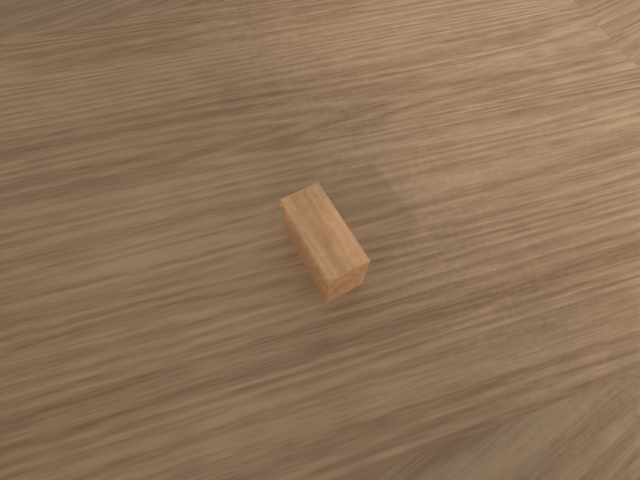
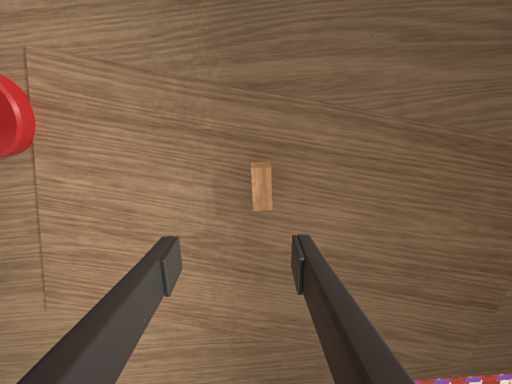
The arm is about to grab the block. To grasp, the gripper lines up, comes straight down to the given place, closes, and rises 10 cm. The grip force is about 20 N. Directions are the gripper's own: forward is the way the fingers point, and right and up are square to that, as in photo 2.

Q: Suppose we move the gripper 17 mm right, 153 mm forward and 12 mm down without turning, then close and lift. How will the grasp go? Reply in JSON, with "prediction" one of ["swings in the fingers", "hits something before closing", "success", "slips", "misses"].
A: {"prediction": "success"}

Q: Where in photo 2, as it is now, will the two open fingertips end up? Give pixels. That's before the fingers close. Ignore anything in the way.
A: [236, 187] and [287, 186]

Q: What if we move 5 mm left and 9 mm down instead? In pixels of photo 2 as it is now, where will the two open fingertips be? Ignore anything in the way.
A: [172, 268] and [280, 267]

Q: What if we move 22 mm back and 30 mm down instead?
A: [174, 339] and [296, 337]
